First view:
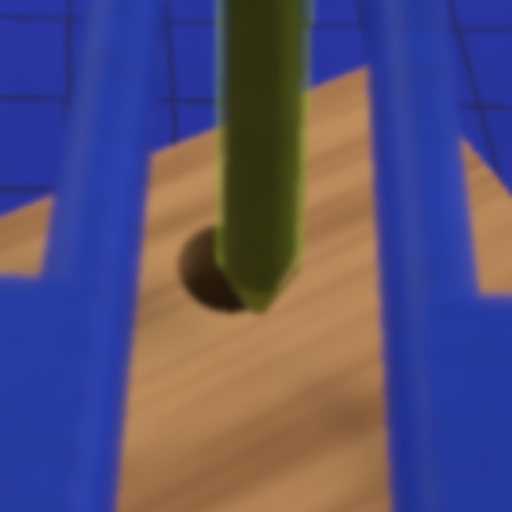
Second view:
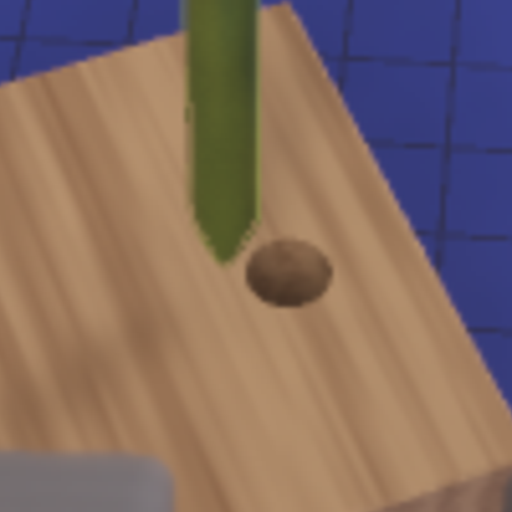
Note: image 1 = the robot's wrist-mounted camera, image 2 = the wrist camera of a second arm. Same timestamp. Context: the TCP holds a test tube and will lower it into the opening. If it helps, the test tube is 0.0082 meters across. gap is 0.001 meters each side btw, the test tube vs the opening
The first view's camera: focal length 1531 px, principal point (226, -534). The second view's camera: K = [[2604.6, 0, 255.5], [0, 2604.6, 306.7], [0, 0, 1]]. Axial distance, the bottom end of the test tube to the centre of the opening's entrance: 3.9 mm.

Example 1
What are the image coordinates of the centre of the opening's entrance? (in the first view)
(226, 267)
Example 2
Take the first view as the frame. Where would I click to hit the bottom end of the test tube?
(258, 305)
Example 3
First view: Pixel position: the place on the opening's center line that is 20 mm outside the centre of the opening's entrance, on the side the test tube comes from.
(249, 127)
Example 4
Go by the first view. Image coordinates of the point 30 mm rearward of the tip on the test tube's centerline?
(263, 78)
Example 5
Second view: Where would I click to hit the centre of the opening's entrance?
(288, 272)
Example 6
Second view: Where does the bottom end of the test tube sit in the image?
(225, 262)
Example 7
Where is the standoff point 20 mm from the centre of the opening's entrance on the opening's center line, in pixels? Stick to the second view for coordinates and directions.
(286, 160)
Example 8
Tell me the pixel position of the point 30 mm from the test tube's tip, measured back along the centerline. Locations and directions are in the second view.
(222, 64)
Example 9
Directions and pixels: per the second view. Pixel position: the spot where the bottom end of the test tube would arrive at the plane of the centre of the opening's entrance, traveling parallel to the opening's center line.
(226, 283)
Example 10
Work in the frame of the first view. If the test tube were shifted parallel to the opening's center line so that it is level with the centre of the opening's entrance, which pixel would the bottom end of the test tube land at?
(253, 332)
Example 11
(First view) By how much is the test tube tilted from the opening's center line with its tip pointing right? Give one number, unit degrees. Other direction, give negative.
+6
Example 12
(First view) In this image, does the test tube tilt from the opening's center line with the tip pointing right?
yes
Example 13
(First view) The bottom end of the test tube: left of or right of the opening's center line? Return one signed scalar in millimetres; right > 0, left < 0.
+4
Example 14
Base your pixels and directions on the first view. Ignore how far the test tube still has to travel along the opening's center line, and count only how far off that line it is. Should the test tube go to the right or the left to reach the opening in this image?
The left
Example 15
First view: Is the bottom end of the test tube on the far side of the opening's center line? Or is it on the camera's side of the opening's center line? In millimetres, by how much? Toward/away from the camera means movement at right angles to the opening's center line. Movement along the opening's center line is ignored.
camera's side, 6 mm
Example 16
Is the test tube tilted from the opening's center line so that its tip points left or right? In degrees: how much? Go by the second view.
left, 1°
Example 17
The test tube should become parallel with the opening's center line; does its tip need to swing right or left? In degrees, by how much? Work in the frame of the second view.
right, 1°
